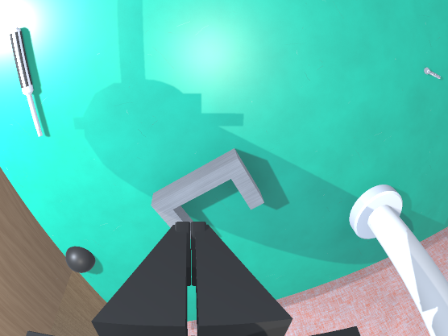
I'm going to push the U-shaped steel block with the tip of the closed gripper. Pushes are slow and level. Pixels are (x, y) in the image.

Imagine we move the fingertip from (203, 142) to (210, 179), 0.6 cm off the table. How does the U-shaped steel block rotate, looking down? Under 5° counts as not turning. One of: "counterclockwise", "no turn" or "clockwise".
clockwise
